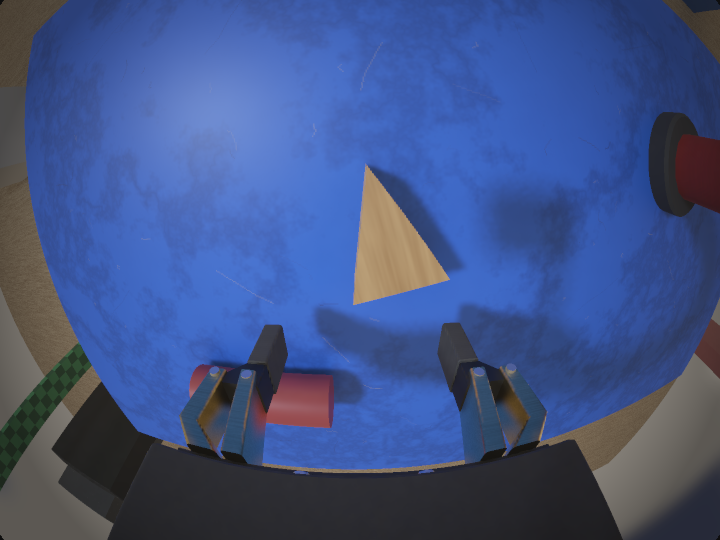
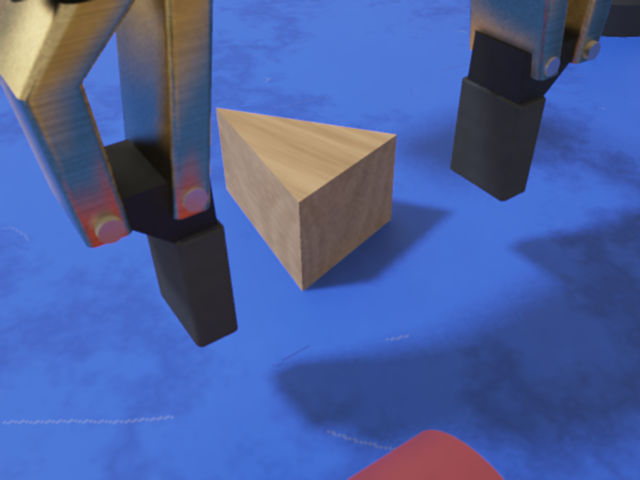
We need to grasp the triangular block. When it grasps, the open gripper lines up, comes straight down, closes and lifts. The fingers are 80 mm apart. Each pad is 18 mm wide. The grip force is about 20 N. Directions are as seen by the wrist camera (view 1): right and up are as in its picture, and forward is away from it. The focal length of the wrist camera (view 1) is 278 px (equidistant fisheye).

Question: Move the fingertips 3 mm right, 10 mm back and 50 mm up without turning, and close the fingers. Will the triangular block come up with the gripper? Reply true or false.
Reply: true
